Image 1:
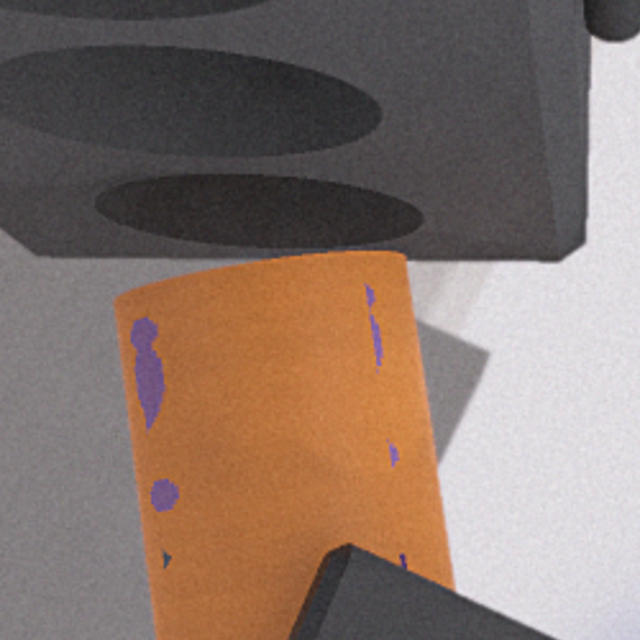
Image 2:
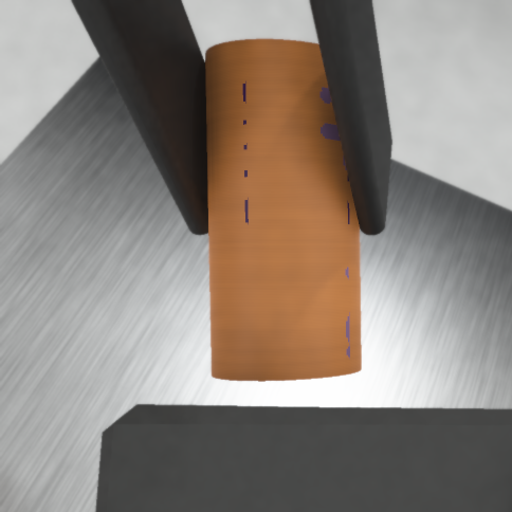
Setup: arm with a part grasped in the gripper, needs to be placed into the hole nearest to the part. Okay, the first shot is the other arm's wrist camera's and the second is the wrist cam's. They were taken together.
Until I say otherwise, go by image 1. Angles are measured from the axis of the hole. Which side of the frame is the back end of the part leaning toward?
Right
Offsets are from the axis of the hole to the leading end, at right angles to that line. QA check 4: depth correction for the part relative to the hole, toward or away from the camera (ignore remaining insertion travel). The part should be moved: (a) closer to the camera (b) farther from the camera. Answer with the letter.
b
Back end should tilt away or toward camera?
toward
